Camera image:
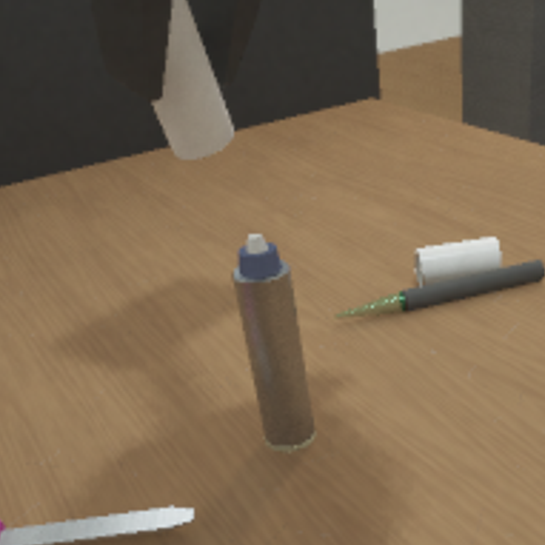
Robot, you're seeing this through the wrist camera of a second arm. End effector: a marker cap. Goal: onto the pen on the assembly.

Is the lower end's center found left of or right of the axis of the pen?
left

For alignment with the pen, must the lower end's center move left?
no

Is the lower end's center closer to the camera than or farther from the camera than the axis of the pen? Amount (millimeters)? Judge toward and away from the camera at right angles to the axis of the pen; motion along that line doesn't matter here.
Unclear from this view: probably between 9.0 mm closer and 4.0 mm farther. I'd look again from closer, or from another side.

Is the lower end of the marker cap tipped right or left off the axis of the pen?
right

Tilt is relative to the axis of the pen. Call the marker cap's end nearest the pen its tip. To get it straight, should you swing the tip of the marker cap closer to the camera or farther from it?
closer
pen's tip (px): (254, 235)
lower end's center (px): (204, 142)
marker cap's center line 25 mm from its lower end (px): (171, 60)
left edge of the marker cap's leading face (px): (174, 152)
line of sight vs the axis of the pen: 71.4°
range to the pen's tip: 29.7 cm
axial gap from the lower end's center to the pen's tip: 32.3 mm
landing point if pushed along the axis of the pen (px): (225, 243)
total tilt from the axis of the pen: 16.0°
